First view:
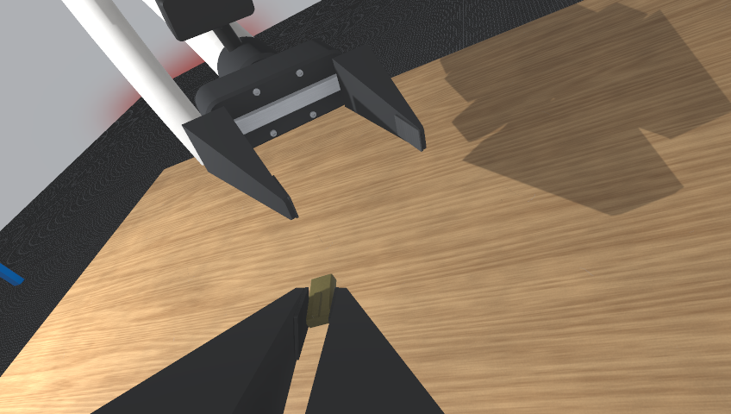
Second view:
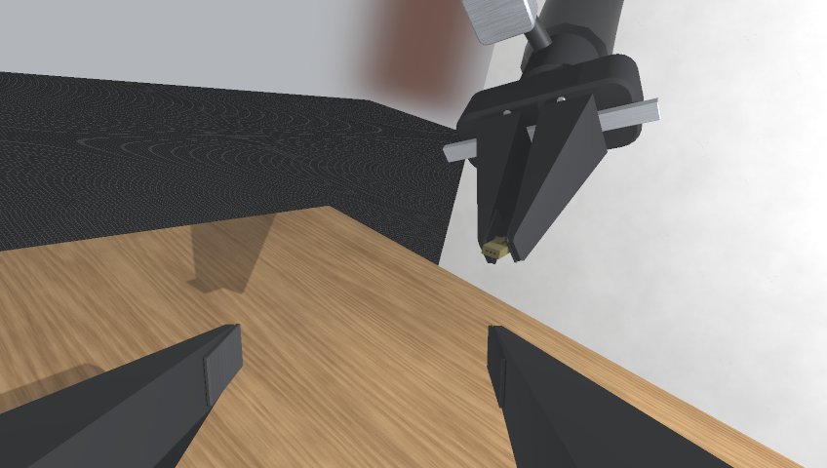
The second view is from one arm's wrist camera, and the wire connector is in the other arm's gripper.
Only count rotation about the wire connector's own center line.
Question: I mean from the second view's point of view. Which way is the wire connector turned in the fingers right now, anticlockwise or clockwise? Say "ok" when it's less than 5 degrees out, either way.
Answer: Clockwise

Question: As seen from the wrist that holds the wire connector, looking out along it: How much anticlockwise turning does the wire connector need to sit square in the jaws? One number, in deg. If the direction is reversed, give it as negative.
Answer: -24

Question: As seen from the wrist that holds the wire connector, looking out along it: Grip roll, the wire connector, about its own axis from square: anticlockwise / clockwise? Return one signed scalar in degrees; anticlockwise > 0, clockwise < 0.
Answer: 24

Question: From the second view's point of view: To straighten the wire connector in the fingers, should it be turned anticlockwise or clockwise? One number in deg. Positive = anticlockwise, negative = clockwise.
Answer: 24
